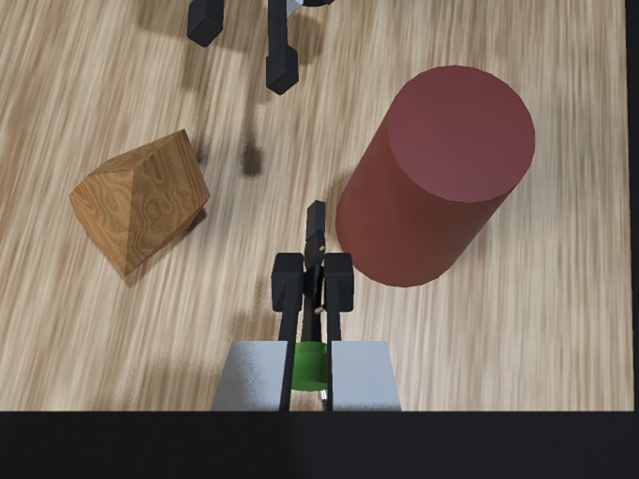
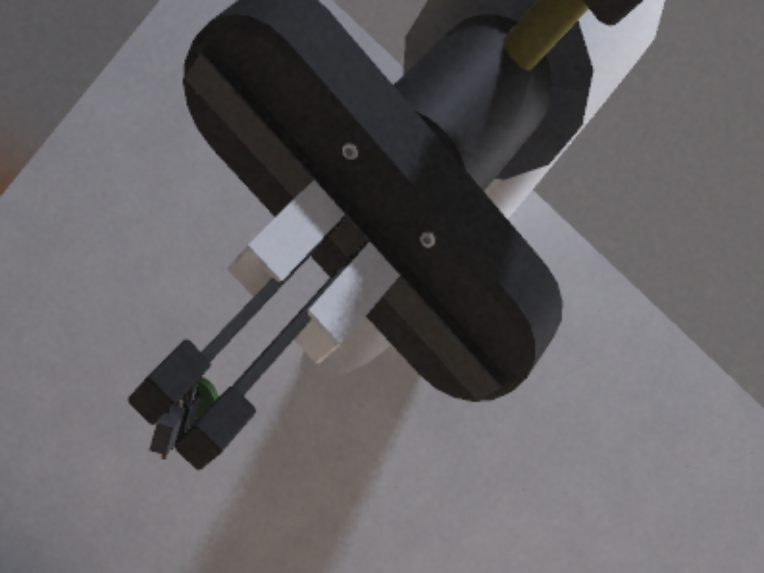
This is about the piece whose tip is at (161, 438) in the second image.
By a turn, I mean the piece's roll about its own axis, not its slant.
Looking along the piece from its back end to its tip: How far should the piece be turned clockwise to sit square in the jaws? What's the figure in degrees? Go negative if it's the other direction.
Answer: -28

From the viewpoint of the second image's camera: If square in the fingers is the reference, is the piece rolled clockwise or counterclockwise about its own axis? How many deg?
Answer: Counterclockwise, 28°

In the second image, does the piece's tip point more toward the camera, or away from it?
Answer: Toward

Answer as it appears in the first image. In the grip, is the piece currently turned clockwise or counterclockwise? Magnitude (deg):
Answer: Clockwise, 28°

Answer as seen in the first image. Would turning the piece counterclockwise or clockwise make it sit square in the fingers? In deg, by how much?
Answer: Counterclockwise, 28°
